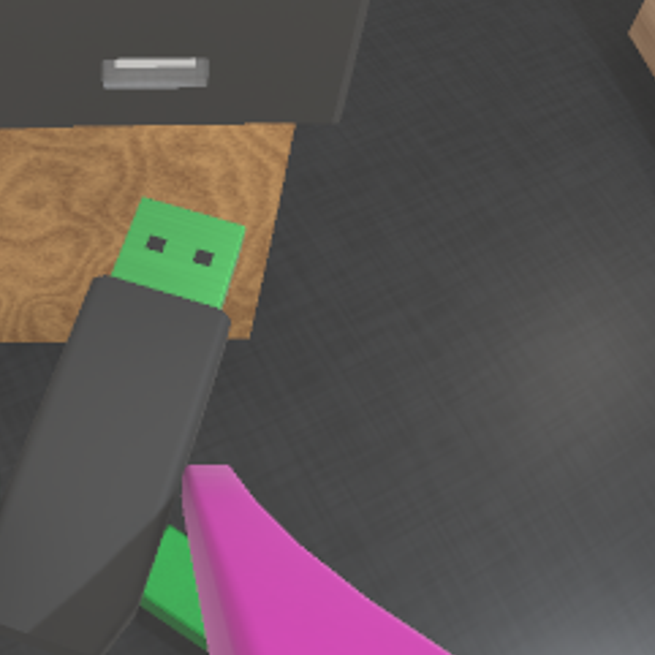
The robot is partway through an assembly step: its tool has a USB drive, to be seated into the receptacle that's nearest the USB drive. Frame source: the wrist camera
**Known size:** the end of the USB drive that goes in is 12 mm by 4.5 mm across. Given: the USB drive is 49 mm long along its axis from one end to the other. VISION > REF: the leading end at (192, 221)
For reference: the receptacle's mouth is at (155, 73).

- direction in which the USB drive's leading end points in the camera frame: [0.33, -0.81, 0.49]
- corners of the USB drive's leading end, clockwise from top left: (142, 194), (247, 225), (241, 248), (140, 218)
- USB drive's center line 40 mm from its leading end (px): (70, 554)
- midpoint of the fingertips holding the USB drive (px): (89, 484)
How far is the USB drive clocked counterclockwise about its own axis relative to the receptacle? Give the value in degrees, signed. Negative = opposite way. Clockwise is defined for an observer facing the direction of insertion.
-2
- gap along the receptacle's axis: 18.8 mm
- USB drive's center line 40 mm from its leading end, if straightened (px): (212, 578)
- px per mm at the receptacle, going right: 8.4
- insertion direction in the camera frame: [0.00, -0.87, 0.50]
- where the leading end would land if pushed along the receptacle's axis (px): (183, 94)
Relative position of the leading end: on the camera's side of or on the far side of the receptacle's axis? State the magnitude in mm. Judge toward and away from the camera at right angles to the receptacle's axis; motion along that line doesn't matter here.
far side, 4.2 mm
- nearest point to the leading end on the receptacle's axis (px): (162, 201)
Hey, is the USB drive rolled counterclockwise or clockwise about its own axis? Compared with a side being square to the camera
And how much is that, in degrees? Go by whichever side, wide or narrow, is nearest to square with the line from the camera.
counterclockwise, 6 deg
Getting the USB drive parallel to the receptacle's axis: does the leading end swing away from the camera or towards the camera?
towards
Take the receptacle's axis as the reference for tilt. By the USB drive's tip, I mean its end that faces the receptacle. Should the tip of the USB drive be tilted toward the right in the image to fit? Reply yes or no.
no
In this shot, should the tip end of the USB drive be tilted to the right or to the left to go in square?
It should be tilted to the left.
